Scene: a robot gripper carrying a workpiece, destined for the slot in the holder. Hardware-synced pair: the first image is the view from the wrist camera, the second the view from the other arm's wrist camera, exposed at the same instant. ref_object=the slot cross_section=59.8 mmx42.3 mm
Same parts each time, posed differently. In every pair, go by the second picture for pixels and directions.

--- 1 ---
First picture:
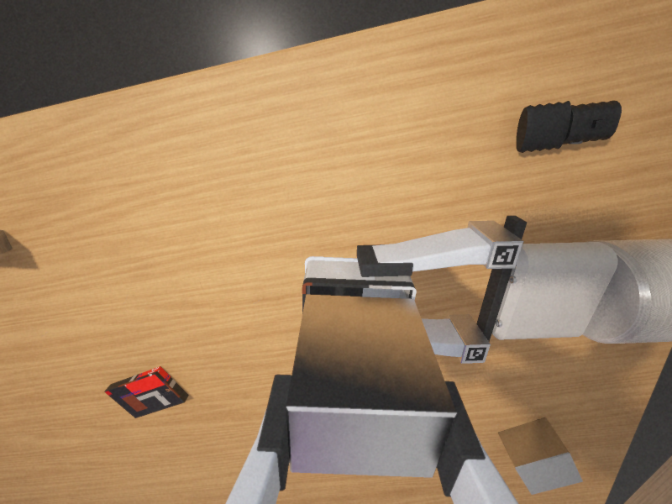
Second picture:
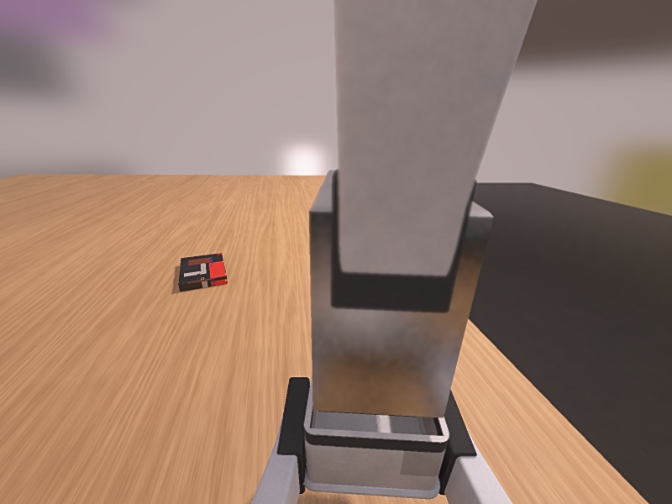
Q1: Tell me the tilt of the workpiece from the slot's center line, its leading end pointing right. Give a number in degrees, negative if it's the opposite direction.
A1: 0

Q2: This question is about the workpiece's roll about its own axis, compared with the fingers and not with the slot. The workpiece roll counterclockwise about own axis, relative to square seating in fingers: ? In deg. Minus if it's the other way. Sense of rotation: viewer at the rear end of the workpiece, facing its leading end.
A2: 0

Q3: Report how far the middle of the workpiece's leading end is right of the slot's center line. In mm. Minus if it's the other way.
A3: 0.0

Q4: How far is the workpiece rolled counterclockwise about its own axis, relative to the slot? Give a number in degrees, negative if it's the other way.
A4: 0

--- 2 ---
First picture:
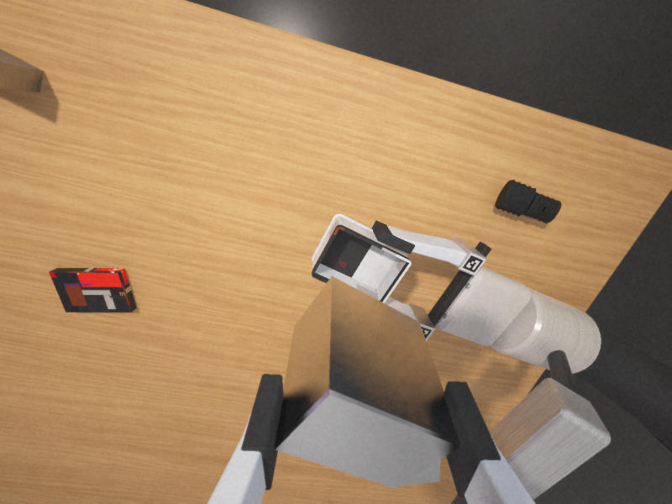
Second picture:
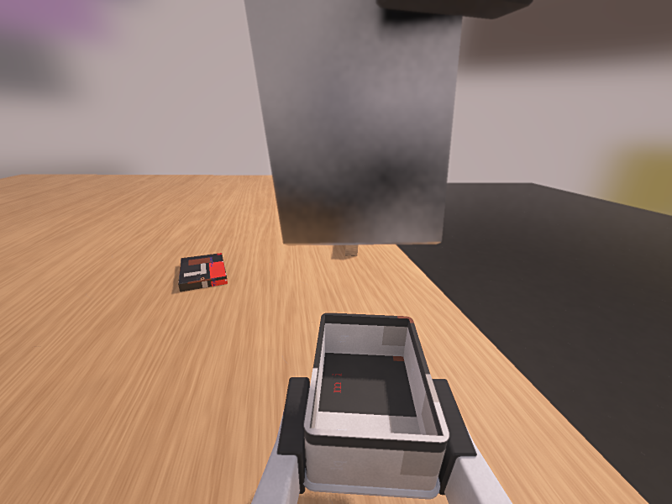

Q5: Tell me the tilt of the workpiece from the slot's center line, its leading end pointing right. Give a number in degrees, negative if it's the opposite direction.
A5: 5

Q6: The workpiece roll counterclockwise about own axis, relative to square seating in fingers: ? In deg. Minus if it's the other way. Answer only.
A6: -30

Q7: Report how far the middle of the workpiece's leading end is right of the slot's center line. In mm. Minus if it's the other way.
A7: -6.5

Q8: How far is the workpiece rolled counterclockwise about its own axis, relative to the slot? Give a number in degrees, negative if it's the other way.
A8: -5
